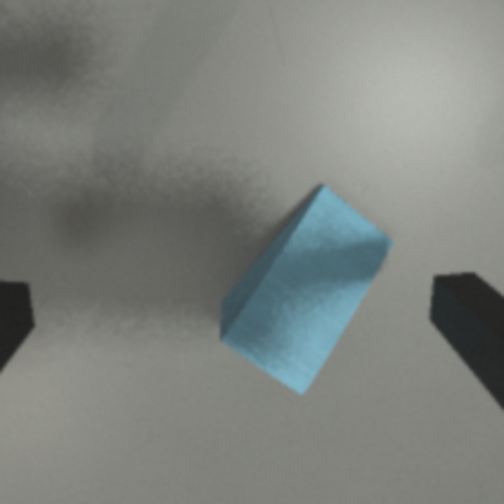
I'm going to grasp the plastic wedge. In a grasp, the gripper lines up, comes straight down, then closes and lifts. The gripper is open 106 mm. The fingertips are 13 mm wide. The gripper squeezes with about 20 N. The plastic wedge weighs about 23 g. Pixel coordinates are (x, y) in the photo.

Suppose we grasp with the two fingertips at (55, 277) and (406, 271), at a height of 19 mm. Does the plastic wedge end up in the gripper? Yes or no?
No
